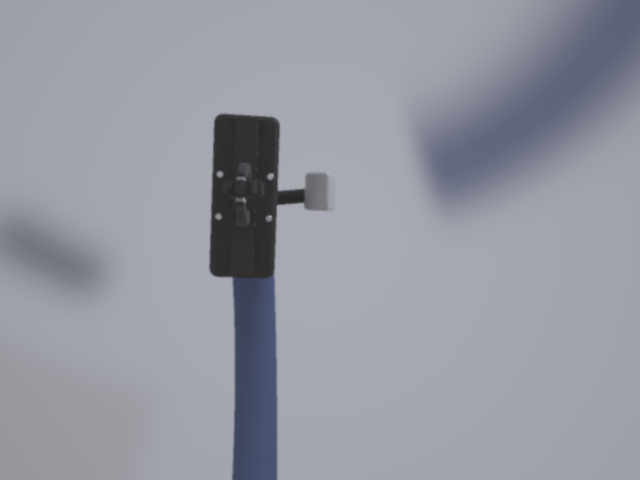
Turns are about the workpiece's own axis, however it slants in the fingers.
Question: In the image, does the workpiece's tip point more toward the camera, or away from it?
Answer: toward
